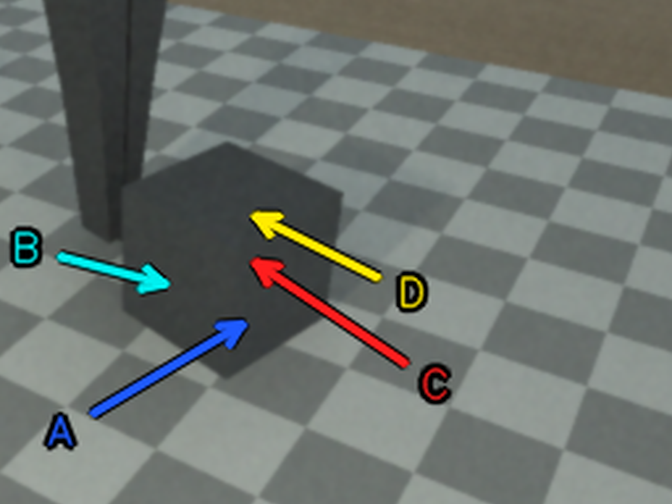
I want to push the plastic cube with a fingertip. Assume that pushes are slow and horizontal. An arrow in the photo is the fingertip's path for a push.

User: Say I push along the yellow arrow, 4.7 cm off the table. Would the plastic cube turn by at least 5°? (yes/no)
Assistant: no
